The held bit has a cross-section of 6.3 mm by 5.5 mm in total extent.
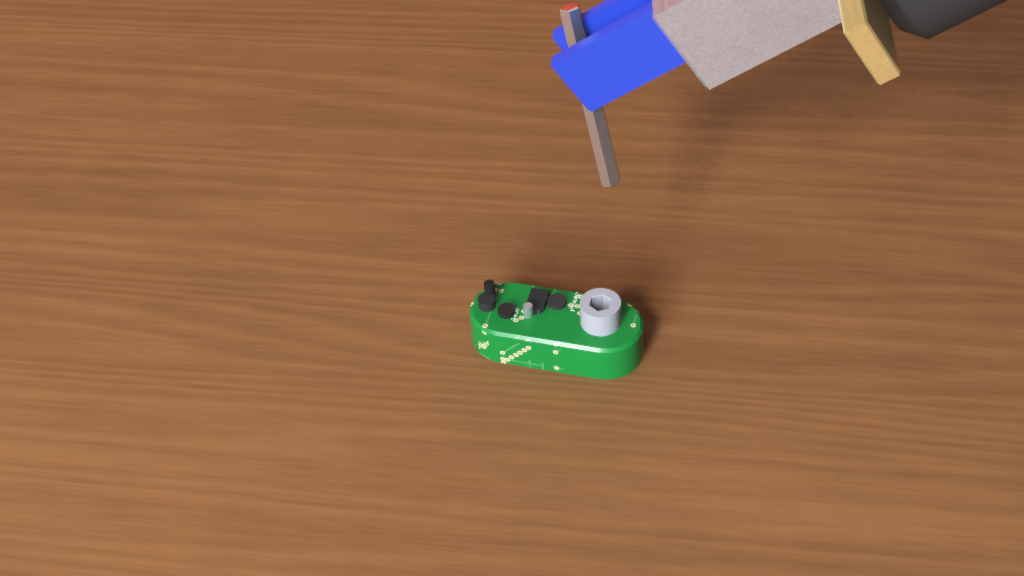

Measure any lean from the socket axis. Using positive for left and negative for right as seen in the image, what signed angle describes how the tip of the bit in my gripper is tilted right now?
-11°
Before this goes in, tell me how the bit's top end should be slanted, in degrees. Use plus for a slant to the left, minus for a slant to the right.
-11°
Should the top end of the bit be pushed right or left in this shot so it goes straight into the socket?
Right.
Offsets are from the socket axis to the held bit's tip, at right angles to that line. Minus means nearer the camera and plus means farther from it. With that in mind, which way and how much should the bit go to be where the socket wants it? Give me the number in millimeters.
-9.0 mm
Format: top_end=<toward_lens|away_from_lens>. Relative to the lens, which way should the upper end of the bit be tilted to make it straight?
top_end=toward_lens
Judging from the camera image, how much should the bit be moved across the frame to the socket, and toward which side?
3.8 mm toward the left
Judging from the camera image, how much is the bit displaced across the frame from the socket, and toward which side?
3.8 mm toward the right
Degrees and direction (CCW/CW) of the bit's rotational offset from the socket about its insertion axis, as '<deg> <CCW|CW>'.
12 CCW
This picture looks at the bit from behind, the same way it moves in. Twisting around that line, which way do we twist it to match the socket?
Clockwise.
